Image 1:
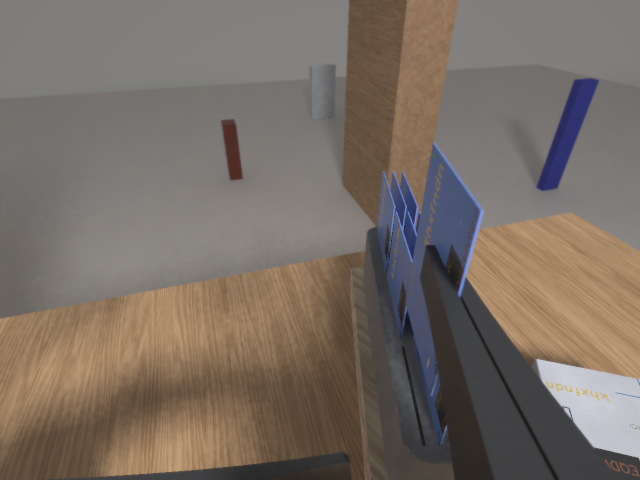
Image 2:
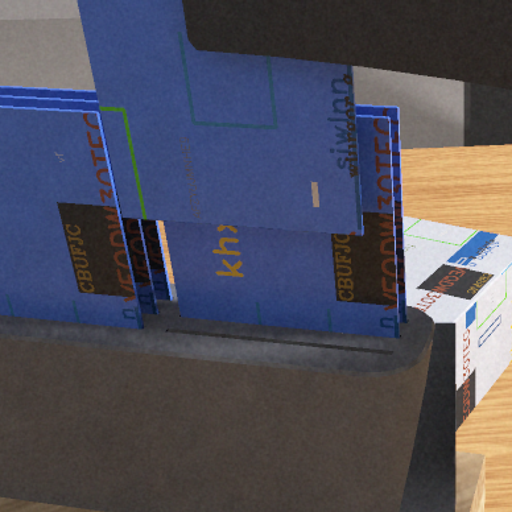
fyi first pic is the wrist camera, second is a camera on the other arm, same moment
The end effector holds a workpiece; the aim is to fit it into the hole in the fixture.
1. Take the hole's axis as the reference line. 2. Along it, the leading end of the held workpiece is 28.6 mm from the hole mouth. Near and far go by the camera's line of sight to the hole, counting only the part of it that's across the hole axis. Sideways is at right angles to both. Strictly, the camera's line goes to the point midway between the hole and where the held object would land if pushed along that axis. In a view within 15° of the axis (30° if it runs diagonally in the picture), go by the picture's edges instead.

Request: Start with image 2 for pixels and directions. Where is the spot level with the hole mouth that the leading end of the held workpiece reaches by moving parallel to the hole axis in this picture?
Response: (256,340)
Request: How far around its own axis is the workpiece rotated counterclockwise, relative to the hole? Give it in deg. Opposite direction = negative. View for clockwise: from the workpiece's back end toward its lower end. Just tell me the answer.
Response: +1
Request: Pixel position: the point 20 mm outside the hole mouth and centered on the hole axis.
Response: (267,262)
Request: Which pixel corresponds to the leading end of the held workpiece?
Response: (240,226)
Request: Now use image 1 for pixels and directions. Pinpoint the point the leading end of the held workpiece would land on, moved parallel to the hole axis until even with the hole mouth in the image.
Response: (409,381)
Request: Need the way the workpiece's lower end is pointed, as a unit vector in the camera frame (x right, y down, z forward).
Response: [0.00, 0.83, 0.56]
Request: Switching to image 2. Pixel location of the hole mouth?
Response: (276,341)
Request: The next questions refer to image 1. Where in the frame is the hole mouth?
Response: (412,390)
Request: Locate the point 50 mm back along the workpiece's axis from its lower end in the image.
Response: (435,256)
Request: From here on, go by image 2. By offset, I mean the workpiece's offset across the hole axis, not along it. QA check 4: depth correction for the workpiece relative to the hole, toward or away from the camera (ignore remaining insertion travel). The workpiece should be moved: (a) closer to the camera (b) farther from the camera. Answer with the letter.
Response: a
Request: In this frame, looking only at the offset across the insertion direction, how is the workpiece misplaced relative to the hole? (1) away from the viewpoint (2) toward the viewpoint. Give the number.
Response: 1
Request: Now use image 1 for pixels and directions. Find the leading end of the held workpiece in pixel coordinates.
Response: (417,343)
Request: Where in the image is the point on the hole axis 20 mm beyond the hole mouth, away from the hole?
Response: (418,364)
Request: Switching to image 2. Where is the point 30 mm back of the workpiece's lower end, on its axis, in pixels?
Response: (221,85)
